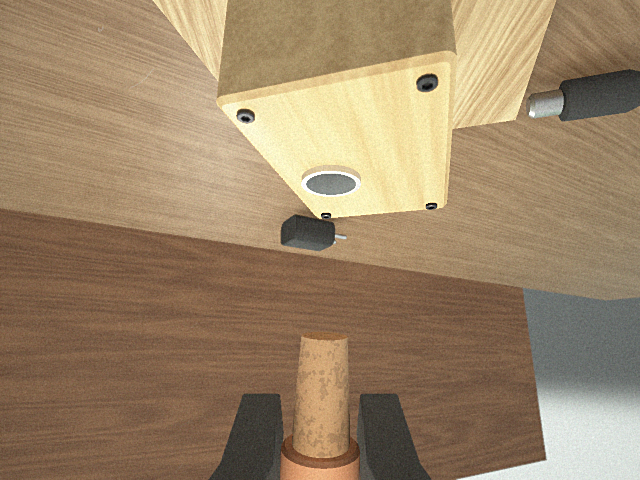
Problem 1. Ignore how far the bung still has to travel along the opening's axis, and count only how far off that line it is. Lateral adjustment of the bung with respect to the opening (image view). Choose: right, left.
Right
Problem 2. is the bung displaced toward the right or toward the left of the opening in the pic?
toward the left
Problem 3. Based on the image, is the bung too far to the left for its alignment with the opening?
Yes
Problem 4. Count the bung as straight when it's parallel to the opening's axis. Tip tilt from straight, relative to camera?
12° toward the camera.
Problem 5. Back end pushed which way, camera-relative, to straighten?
Toward the camera.
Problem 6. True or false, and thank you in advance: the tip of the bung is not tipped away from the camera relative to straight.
True
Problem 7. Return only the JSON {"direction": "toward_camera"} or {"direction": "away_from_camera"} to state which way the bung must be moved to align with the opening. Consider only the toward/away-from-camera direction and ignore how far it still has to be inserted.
{"direction": "away_from_camera"}
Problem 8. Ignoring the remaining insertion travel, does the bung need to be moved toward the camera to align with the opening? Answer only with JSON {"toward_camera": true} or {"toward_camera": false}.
{"toward_camera": false}
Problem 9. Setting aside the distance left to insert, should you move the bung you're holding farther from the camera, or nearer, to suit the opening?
Farther
